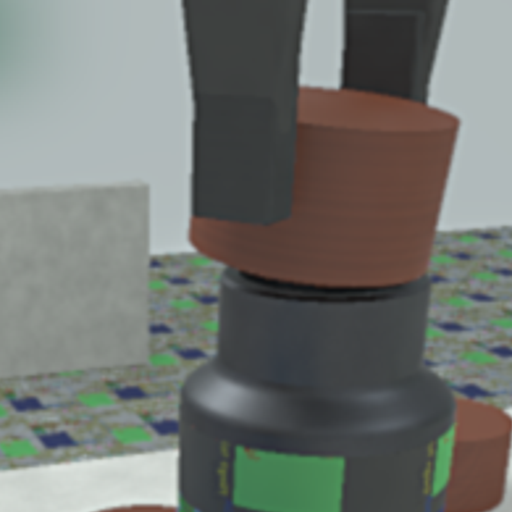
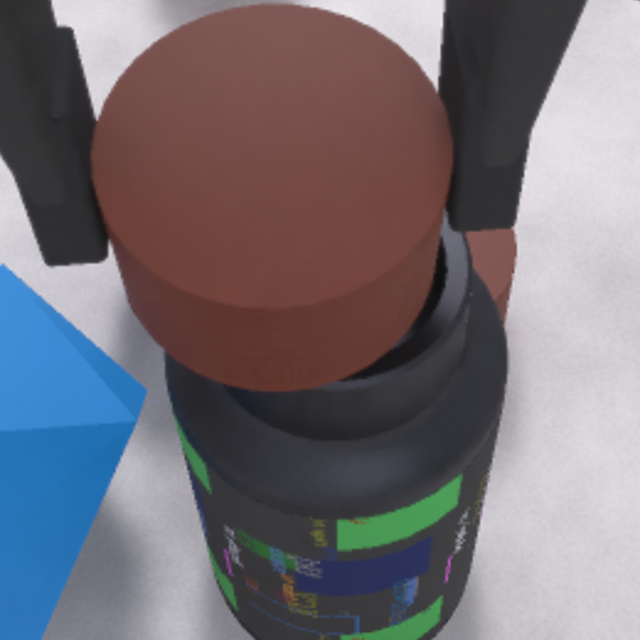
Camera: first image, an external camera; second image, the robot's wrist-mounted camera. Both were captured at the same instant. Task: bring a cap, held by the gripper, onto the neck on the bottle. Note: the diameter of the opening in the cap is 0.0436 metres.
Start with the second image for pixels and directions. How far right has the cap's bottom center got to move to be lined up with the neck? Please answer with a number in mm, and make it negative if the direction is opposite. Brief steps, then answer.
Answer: Bottom at (276, 241), neck at (331, 260)
Gap along the axis ≈ 5.7 mm
Pushed straight on, it lands at (278, 262)
Its miss has a component of 53.1 px left
Scale that way ≈ 6.61 px/mm
Offset = 53.1 / 6.61 = 8.0 mm
Answer: 8.0

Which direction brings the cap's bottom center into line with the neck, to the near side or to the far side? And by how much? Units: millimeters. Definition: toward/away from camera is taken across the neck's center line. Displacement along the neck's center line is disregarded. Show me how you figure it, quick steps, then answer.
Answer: The second image: bottom at (276, 241), neck at (331, 260)
The first image: bottom at (306, 251), neck at (324, 272)
Let g be the gap along the axis, d the offset away from the second image's camera, and s the offset to the right in the second image
s ≈ -8.0 mm
In the second image it looks 2.9 mm out along the axis: 0.55 g + 0.83 d + 0.03 s = 2.9
In the first image it looks 4.0 mm out along the axis: 0.98 g + 0.1 d + 0.19 s = 4.0
Solving: g = 5.6 mm, d = 0.1 mm
Answer: 0.1 mm to the near side

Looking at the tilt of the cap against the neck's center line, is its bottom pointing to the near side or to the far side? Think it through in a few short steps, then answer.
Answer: If it were straight, the cap would be seen about 34° from end-on
It's seen about 28° from end-on
Its back end leans 34 - 28 = 6° to the near side, so its bottom points to the far side
Answer: far side
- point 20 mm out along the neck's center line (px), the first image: (332, 168)
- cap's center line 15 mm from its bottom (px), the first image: (320, 171)
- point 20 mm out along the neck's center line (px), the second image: (328, 180)
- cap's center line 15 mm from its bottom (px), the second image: (273, 190)
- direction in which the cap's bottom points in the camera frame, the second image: [0.07, 0.56, 0.83]
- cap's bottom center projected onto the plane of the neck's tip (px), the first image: (304, 280)
